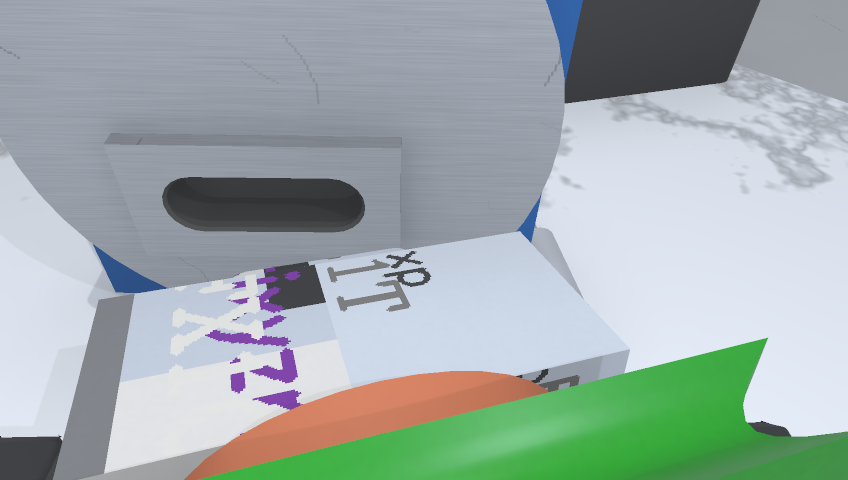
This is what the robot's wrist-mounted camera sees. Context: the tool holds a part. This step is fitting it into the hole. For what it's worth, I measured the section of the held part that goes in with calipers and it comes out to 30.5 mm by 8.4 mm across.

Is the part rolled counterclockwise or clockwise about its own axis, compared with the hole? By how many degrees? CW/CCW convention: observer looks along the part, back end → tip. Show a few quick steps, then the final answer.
Across its tip, its midline runs from (222, 299) to (415, 266)
Matched to the hole, that would run from (222, 300) to (415, 265)
So it's rolled about 1° clockwise
Answer: 1 degree clockwise
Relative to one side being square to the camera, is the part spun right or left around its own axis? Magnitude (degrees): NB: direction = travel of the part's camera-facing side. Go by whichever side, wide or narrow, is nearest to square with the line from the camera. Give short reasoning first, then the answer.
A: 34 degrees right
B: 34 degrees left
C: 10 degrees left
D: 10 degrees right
Across its tip, its midline runs from (222, 299) to (415, 266)
Square to the camera, that would run from (226, 312) to (414, 253)
So it's rolled about 10° right
Answer: D
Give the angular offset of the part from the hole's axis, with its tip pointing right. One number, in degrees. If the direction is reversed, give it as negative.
-13
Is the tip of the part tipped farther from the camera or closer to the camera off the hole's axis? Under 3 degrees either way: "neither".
farther
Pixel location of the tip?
(323, 282)
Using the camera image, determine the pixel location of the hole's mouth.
(265, 205)
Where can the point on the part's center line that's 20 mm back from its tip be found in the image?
(351, 373)
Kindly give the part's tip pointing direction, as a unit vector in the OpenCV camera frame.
[-0.31, -0.49, 0.82]
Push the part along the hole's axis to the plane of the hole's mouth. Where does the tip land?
(334, 207)
